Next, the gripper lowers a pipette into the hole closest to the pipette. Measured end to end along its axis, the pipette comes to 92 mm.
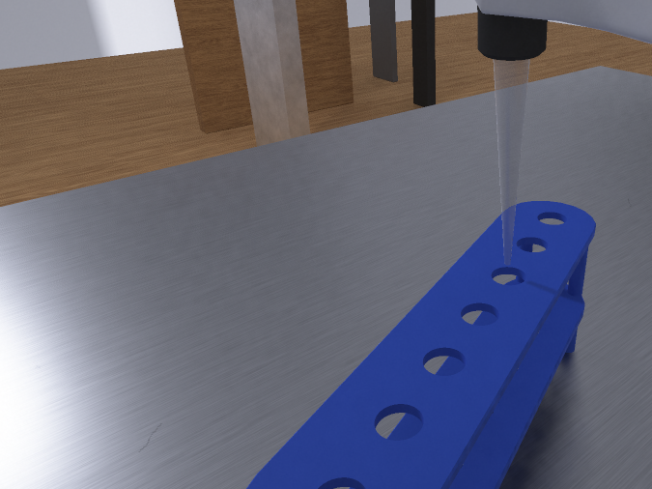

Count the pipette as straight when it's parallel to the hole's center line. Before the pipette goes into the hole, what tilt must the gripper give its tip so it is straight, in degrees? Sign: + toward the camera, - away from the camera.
+4°
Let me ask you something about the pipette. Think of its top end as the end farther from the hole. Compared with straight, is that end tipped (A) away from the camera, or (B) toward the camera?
B
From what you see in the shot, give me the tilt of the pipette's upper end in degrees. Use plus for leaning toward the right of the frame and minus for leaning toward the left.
-2°
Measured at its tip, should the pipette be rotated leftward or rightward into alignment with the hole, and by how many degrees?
Leftward, 2°
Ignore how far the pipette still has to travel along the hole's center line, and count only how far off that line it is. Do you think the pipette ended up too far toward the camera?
No
